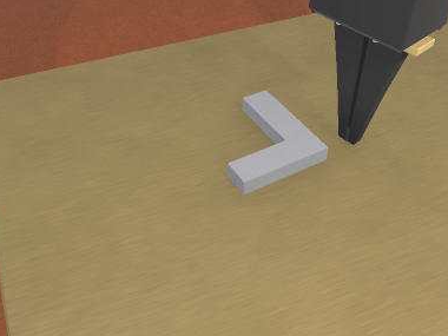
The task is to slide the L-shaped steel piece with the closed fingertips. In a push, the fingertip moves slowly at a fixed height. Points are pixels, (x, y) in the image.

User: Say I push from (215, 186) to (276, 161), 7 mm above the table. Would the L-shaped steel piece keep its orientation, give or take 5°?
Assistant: No
